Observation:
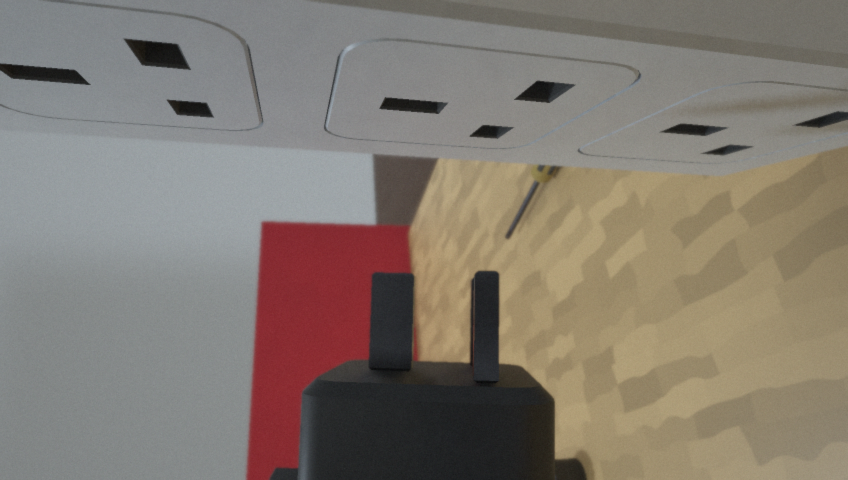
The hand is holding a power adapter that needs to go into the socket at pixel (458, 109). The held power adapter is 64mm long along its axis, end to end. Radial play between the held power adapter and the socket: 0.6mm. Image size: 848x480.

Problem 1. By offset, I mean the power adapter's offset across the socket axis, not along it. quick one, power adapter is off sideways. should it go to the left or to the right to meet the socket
to the right
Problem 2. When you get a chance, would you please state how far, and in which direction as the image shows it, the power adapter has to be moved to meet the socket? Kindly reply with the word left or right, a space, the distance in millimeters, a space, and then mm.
right 4.2 mm
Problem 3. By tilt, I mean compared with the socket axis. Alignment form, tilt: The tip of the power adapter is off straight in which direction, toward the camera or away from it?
The tip is off straight by 2° away from the camera.
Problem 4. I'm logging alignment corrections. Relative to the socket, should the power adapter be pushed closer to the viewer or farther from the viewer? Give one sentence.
It should be pushed closer to the viewer.
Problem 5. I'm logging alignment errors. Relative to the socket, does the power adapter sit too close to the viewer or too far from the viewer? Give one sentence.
It sits too far from the viewer.
